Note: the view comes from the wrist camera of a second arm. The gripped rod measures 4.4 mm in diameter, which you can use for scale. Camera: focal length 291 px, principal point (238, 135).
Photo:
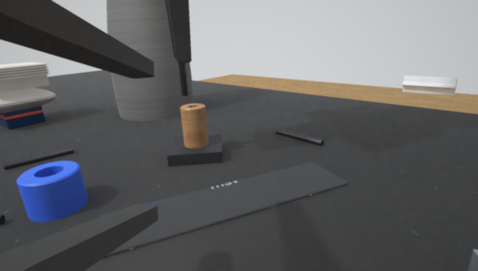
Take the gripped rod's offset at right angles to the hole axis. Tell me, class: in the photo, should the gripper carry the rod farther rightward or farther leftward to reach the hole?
It should carry it farther rightward.
